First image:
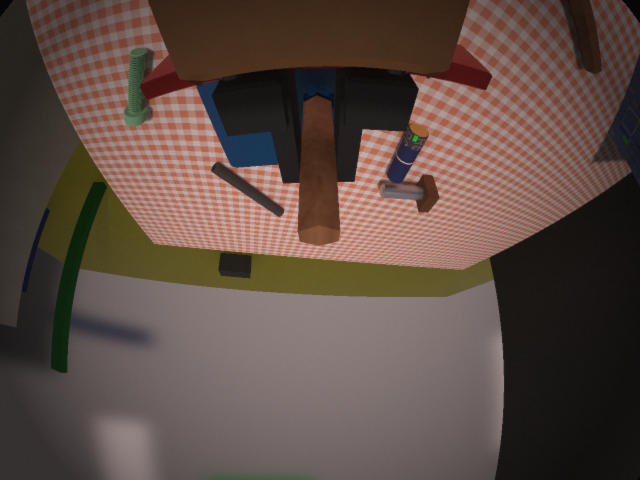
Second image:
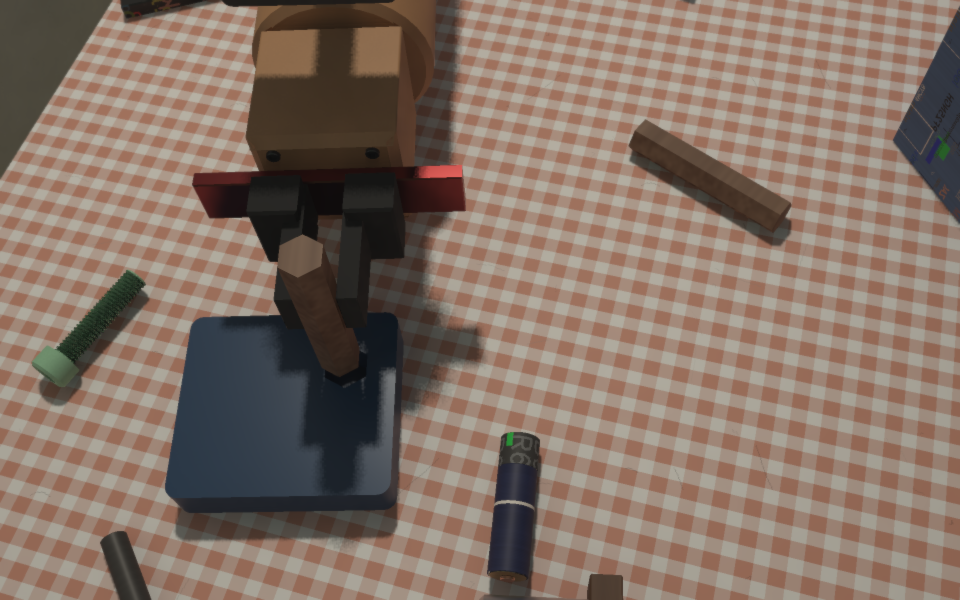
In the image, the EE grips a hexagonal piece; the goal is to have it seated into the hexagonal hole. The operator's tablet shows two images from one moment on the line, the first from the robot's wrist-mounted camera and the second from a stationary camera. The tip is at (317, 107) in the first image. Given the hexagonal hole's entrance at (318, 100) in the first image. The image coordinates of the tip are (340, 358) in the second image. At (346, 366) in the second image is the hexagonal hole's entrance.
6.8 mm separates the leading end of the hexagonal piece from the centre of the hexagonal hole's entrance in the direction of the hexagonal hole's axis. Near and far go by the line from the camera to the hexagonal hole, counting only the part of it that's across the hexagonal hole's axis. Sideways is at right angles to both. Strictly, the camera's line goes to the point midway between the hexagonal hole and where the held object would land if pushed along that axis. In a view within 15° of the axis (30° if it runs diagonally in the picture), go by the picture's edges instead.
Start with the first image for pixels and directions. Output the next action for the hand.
Move the hexagonal piece 1 mm right. Then push it straight in.

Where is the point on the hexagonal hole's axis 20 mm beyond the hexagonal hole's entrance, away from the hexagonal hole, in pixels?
(319, 123)

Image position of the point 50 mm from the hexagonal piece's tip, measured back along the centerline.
(318, 186)

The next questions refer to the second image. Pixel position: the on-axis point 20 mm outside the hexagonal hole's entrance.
(336, 341)

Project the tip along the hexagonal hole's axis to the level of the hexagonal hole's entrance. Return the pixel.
(344, 366)

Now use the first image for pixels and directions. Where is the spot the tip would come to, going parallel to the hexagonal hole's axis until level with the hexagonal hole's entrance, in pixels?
(317, 100)
